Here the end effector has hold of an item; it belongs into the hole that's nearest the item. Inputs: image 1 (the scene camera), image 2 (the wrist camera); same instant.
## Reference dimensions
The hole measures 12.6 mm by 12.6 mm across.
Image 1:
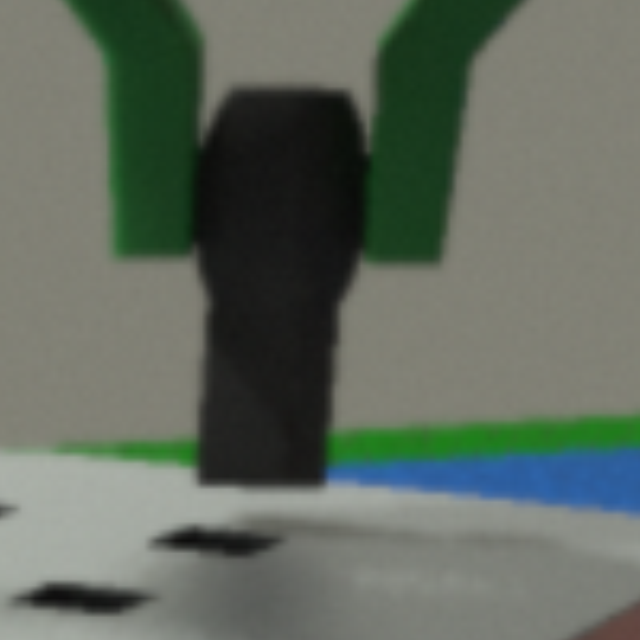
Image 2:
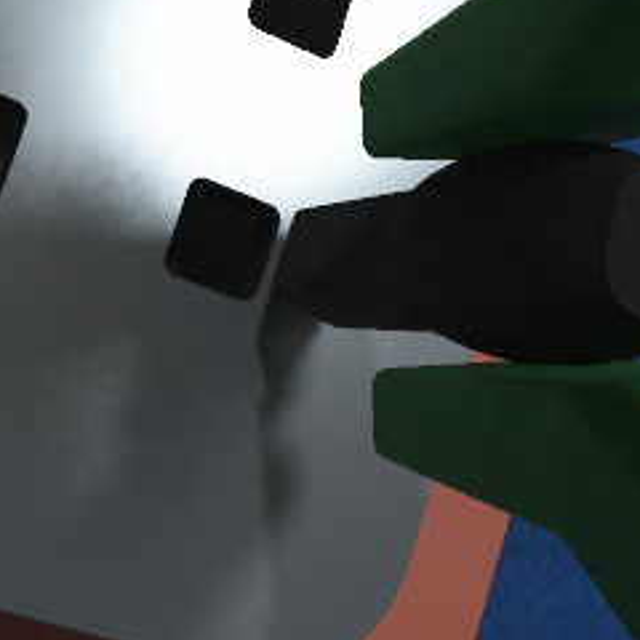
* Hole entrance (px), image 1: (216, 541)
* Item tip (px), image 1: (260, 486)
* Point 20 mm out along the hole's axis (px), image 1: (225, 367)
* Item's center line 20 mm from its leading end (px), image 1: (273, 313)
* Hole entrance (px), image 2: (223, 239)
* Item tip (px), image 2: (318, 269)
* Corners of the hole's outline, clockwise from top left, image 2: (194, 176), (281, 211), (251, 302), (163, 269)
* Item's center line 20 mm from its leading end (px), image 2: (431, 262)
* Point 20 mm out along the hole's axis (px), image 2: (291, 223)
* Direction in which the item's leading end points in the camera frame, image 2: [-0.38, 0.00, 0.92]
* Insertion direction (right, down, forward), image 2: [-0.24, 0.01, 0.97]
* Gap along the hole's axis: 4.3 mm
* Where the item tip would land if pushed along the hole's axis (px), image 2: (303, 270)
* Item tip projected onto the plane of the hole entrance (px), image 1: (258, 523)

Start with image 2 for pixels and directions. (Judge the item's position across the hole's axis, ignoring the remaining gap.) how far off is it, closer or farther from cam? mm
farther, 10.3 mm

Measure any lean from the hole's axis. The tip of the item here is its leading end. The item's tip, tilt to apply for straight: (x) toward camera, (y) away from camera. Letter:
y

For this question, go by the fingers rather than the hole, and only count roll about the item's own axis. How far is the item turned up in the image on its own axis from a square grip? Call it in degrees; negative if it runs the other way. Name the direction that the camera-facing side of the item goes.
22

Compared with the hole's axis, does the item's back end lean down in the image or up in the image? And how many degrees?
2 degrees down

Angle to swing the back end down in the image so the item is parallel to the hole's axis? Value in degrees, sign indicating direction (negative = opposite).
-2

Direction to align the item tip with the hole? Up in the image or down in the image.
Up

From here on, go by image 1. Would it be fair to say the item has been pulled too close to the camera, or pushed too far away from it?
pushed

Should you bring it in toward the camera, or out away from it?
In toward the camera
